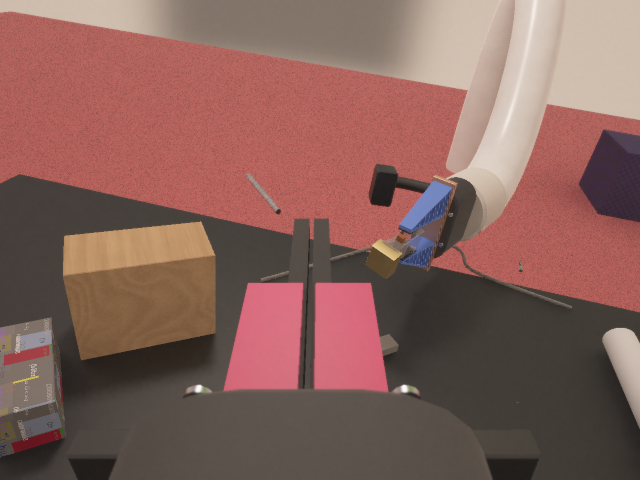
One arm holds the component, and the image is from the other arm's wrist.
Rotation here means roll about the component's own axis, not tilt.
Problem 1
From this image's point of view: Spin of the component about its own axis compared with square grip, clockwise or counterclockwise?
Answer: Clockwise
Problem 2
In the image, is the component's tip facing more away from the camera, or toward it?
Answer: Toward
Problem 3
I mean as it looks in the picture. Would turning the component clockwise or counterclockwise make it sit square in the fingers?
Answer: Counterclockwise
